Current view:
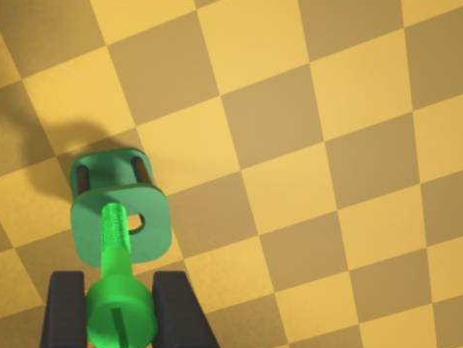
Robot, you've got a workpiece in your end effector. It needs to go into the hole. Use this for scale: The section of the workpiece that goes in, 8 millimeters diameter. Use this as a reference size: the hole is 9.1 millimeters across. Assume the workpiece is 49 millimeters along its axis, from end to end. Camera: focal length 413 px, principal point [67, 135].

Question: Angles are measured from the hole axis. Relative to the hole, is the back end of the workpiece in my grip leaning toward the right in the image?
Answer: No
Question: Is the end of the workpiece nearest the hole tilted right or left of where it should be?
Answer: right
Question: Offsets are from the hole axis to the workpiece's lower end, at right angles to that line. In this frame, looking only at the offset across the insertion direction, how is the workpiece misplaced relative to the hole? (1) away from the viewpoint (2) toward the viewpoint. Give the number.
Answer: 2
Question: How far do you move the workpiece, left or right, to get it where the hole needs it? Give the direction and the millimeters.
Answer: 4.8 mm right
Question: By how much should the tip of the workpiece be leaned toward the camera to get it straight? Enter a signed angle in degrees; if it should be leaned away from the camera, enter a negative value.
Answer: 5°
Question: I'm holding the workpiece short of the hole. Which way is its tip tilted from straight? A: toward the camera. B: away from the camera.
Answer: B
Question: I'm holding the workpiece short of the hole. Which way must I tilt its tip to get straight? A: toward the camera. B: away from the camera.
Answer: A
